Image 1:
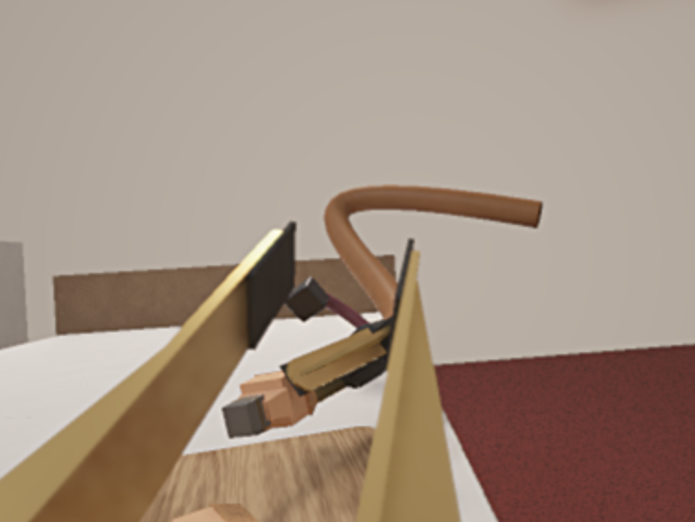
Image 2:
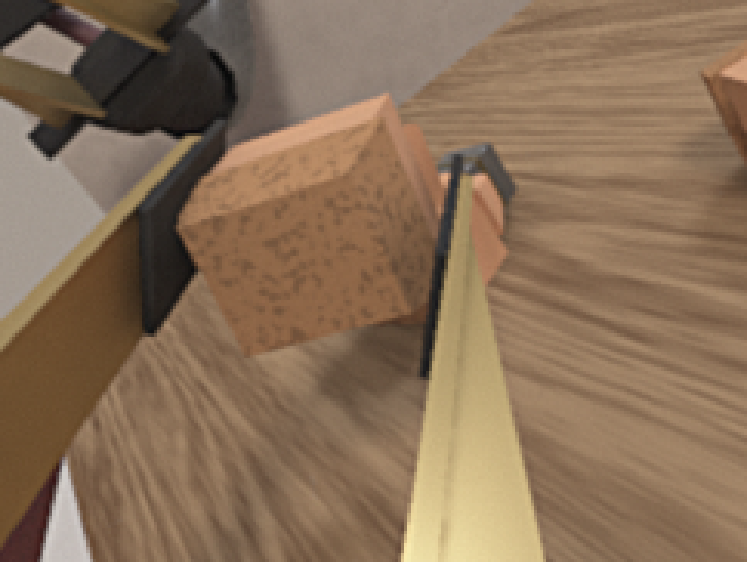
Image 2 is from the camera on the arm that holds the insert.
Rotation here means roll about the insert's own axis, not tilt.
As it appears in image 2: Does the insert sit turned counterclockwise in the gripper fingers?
Yes
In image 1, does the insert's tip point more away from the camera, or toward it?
Toward
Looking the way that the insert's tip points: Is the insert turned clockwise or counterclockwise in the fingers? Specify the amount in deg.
Counterclockwise, 28°
